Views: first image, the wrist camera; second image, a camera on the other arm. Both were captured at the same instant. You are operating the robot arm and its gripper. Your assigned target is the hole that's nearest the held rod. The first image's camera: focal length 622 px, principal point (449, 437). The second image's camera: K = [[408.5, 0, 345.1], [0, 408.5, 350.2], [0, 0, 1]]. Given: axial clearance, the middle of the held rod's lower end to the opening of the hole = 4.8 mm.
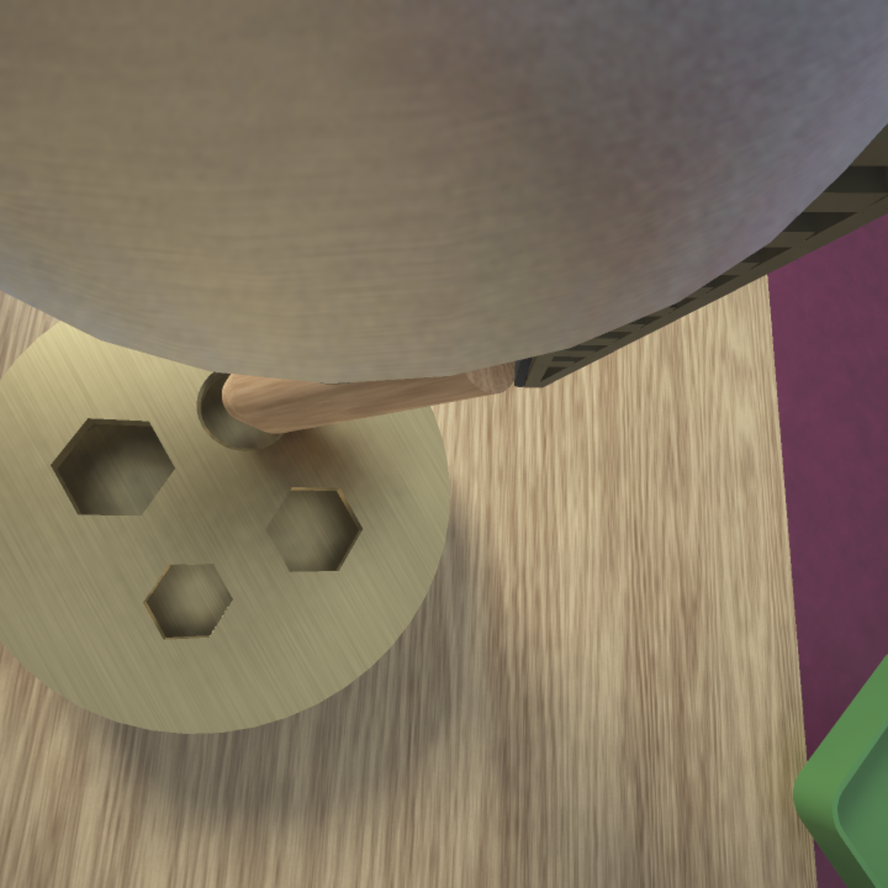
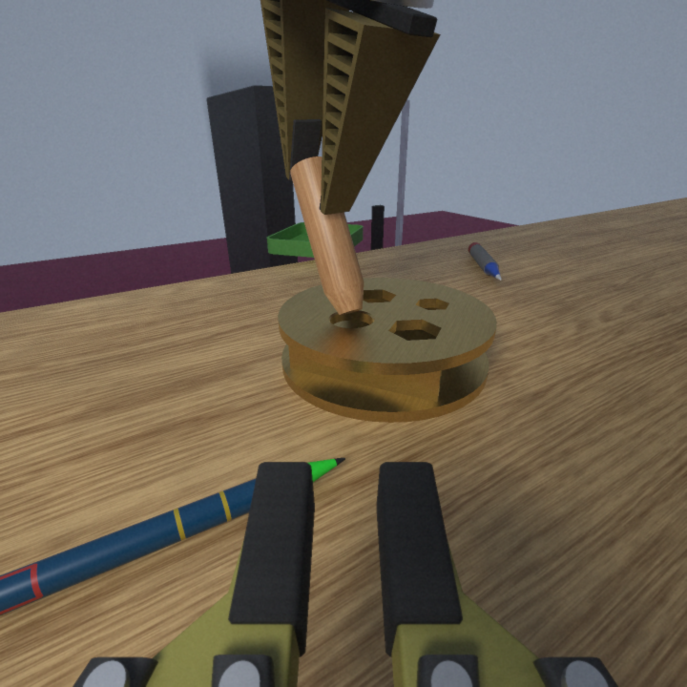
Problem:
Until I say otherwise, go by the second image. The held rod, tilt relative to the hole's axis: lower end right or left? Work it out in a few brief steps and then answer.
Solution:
Lower end at (350, 311)
50 mm back along its center line: (327, 229)
If it were straight, that would be at (350, 224)
The difference has a component of 24.3 px left
At about 1.79 px/mm, that's 24.3 / 1.79 = 13.6 mm
Its top leans asin(13.6 / 50) = 16° that way, so its lower end points right
Answer: right

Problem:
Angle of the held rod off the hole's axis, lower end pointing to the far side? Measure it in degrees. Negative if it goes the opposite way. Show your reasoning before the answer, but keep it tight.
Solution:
If it were straight, the held rod would be seen about 68° from end-on
It's seen about 95° from end-on
Its top leans 95 - 68 = 27° to the far side, so its lower end points to the near side
Answer: -27

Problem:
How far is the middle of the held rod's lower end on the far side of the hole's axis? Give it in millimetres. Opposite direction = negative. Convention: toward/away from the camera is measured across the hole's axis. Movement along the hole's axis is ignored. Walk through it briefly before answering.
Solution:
The second image: lower end at (350, 311), hole at (351, 318)
The first image: lower end at (244, 397), hole at (246, 405)
Let g be the gap along the axis, d the offset away from the second image's camera, and s the offset to the right in the second image
s ≈ -0.4 mm
In the second image it looks 3.9 mm out along the axis: 0.92 g + 0.4 d = 3.9
In the first image it looks -0.8 mm across the axis (right is positive): 0.81 d - 0.59 s = -0.8
Solving: g = 4.8 mm, d = -1.3 mm
Answer: -1.3

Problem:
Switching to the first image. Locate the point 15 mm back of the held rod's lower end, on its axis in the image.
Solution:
(274, 389)

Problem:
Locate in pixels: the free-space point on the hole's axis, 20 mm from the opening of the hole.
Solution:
(247, 386)

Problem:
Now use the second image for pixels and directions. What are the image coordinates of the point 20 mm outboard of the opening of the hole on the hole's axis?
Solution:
(351, 286)

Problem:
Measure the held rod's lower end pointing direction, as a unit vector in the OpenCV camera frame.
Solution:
[0.27, 0.96, 0.00]

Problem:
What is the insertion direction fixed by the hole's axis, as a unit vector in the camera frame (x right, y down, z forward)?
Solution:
[0.01, 0.88, 0.47]

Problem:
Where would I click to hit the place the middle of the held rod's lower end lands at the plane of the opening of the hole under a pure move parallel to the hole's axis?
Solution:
(350, 319)

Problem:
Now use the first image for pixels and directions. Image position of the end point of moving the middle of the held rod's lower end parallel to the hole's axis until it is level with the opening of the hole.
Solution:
(243, 402)

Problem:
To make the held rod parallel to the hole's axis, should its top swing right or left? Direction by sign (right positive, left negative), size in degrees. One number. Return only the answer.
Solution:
-31

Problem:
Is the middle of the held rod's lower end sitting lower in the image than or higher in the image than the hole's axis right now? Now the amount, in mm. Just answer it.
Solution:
higher, 1.1 mm
